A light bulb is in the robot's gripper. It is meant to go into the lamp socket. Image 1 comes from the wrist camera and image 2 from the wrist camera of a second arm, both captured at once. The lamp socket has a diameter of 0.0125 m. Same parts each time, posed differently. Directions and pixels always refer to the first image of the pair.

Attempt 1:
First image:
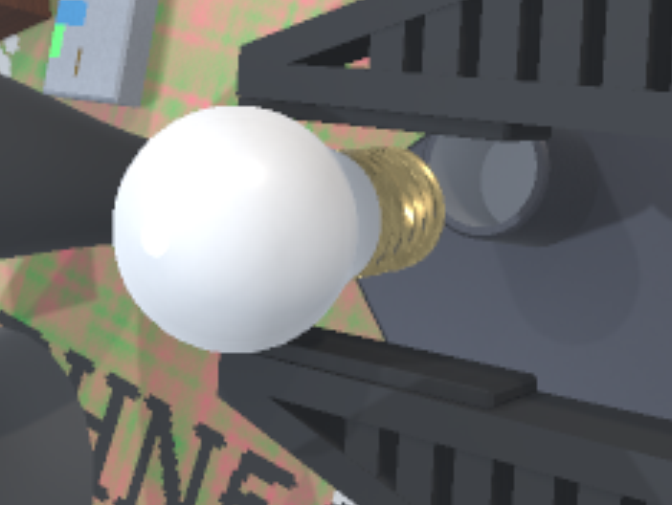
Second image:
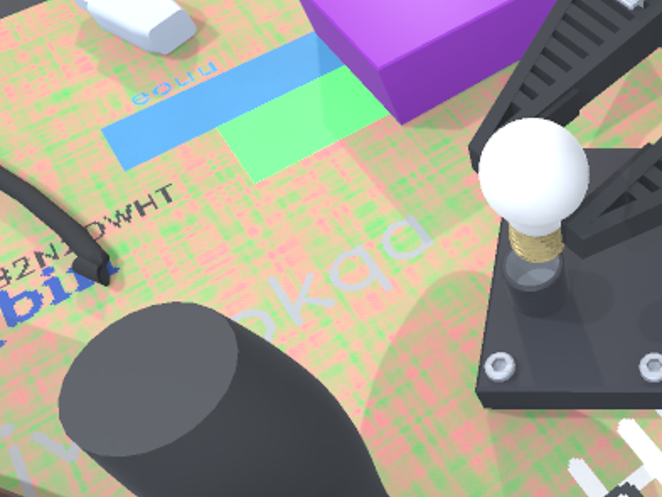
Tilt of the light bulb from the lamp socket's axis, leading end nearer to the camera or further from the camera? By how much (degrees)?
Further, 1°

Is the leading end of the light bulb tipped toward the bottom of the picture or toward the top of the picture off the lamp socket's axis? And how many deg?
Up, 9°

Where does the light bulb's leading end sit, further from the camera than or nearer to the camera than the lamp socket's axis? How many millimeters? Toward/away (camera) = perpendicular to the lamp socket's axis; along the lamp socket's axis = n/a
0 mm
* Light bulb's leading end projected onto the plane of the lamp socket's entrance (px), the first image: (469, 220)

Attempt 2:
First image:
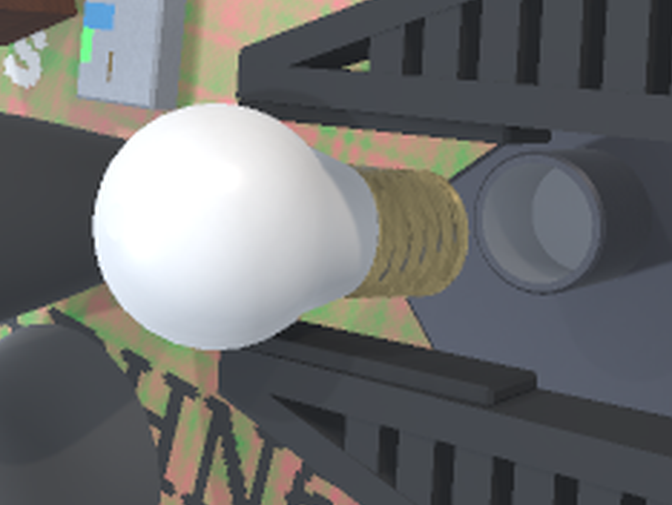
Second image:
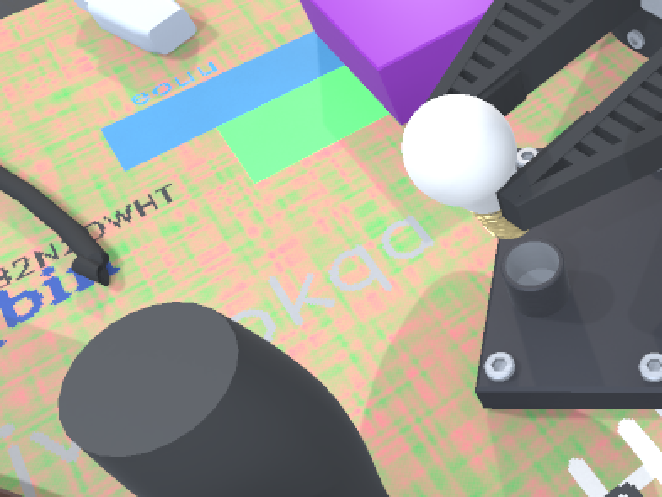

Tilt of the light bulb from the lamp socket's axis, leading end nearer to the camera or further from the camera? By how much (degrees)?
Nearer, 12°

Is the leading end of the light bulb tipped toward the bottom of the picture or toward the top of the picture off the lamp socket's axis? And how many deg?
Down, 7°

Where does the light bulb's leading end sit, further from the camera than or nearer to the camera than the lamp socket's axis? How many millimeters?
Further, 2 mm
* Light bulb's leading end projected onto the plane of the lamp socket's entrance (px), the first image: (521, 220)

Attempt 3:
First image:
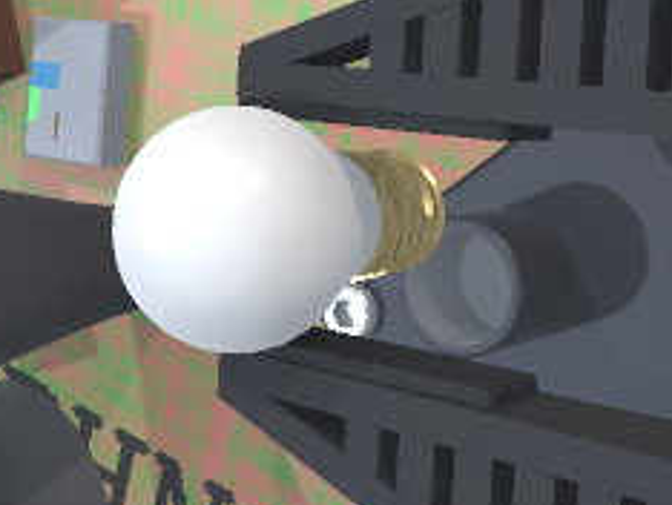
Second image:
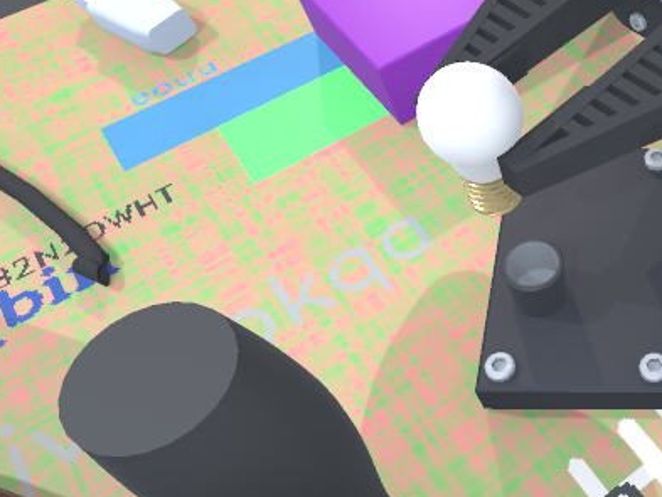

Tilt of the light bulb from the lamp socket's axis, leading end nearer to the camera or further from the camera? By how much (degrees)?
0°

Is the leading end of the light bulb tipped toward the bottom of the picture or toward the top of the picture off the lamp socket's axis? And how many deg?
0°

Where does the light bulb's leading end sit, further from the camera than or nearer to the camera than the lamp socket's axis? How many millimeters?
Nearer, 4 mm
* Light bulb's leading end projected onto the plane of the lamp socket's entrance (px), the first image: (474, 201)
